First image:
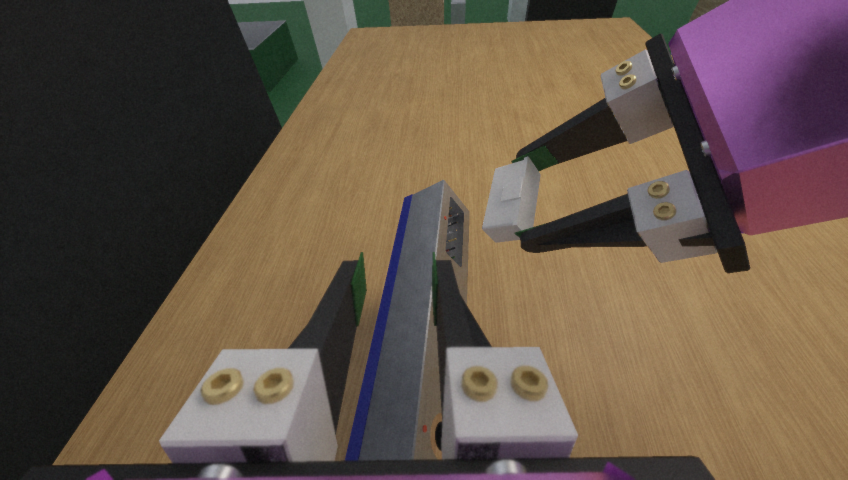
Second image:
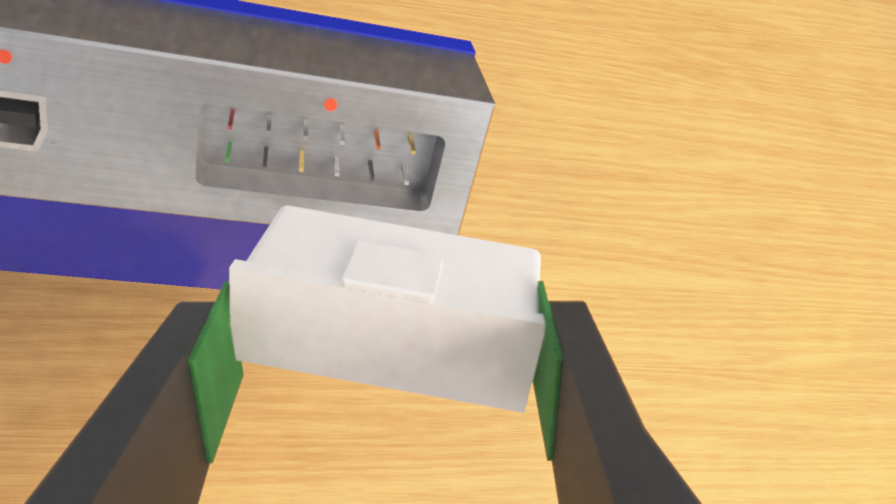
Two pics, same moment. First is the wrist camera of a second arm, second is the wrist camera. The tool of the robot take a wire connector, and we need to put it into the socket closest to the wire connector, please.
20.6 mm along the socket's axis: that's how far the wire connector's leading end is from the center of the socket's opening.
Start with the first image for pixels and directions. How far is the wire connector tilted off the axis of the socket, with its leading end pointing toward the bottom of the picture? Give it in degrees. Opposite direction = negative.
-9
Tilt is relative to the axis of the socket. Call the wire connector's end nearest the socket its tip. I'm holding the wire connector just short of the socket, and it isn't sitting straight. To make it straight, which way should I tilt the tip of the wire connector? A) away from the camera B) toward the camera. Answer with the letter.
B
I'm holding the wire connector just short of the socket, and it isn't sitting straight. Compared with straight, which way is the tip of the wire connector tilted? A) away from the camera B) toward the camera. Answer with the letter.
A
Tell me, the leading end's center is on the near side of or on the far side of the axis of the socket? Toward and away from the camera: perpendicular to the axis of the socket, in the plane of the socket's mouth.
Far side
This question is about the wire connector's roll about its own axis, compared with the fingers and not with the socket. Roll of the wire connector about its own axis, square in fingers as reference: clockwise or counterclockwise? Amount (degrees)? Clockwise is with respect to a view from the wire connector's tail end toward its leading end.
Clockwise, 7°
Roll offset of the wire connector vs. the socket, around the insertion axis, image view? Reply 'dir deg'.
ccw 5
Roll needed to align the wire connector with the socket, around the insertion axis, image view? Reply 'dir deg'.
cw 5
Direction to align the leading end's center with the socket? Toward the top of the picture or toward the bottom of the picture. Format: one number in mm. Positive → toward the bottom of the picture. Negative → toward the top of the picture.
4.7
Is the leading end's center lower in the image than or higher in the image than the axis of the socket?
Higher
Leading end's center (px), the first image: x=495, y=204
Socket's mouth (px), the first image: x=455, y=230
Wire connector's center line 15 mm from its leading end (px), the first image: x=522, y=199
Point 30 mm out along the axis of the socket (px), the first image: x=509, y=209
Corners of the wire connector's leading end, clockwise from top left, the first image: x=495, y=167, x=508, y=183, x=496, y=243, x=481, y=229
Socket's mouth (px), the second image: x=321, y=160
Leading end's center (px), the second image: x=405, y=267
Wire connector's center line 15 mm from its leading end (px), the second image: x=386, y=326
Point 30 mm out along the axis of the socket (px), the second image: x=324, y=270
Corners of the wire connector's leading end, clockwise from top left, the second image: x=279, y=203, x=542, y=249, x=524, y=328, x=278, y=284
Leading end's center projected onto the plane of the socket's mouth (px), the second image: x=393, y=196
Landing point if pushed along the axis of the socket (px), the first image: x=461, y=218
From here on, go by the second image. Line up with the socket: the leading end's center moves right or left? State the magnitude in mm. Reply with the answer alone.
Left, 11.4 mm
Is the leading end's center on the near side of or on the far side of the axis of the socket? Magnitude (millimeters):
Far side, 8.0 mm
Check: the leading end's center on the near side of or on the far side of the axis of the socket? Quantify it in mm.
Far side, 8.0 mm
